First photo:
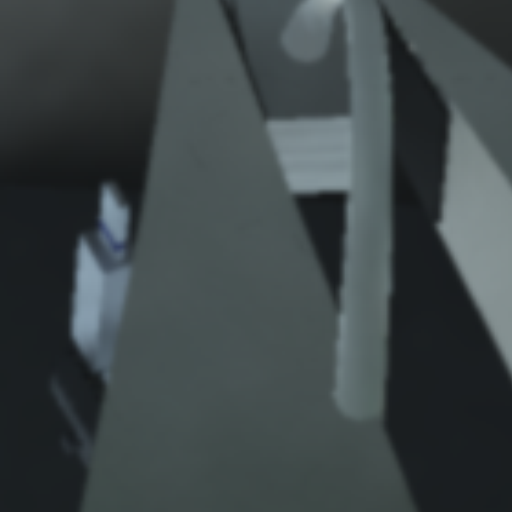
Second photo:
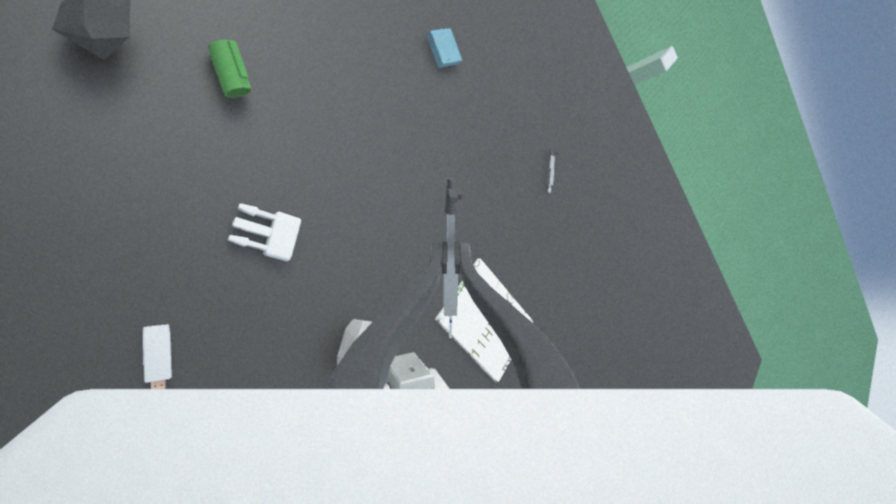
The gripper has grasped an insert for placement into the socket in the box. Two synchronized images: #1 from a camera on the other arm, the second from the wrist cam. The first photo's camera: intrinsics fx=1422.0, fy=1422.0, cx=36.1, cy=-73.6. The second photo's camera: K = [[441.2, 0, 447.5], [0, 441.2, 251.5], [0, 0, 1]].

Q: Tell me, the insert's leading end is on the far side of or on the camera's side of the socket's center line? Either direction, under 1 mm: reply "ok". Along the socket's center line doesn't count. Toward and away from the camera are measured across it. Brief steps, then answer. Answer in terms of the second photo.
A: The second photo: tip at (450, 335), socket at (411, 369)
The first photo: tip at (116, 195), socket at (272, 123)
Let g be the gap along the axis, d the offset away from the second photo's camera, and s the offset to the right in the second photo
s ≈ 15.3 mm
In the second photo it looks 10.7 mm out along the axis: 0.9 g + 0.43 d - 0.02 s = 10.7
In the first photo it looks 13.6 mm out along the axis: 0.51 g - 0.58 d + 0.64 s = 13.6
Solving: g = 10.8 mm, d = 2.9 mm
Answer: far side
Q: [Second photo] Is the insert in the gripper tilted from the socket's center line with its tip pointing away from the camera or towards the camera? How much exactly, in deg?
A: away, 10 degrees
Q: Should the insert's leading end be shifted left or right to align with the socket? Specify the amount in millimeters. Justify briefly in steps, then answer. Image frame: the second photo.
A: Tip at (450, 335), socket at (411, 369)
Gap along the axis ≈ 10.8 mm
Pushed straight in, it lands at (452, 362)
Its miss has a component of 40.8 px right
Scale that way ≈ 2.66 px/mm
Offset = 40.8 / 2.66 = 15.3 mm
Answer: left, 15.3 mm
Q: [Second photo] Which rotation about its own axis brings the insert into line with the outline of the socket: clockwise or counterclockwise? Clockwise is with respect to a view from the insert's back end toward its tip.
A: counterclockwise
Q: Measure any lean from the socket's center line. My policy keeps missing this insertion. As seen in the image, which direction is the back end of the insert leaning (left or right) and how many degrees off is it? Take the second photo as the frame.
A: Right, 3 degrees
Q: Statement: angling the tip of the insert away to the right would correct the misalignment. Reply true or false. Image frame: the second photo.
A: true
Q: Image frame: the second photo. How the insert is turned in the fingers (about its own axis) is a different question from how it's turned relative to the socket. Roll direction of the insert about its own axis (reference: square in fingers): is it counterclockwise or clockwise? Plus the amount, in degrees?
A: counterclockwise, 4 degrees
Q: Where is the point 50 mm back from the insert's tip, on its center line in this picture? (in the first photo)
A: (92, 421)
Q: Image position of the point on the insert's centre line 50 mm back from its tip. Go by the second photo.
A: (450, 206)
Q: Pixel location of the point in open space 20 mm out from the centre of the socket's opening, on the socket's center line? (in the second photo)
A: (407, 318)
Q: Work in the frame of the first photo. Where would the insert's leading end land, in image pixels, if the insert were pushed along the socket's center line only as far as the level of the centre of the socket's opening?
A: (127, 148)
